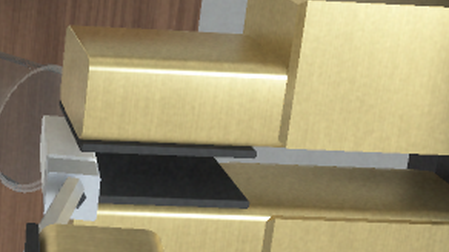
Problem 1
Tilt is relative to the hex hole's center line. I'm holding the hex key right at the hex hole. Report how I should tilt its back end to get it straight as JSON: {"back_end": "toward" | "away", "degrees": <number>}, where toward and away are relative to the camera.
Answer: {"back_end": "away", "degrees": 4}

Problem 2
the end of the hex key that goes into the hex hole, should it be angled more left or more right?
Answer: left

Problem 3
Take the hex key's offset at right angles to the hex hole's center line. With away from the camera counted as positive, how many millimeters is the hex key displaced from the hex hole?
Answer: -1.8 mm
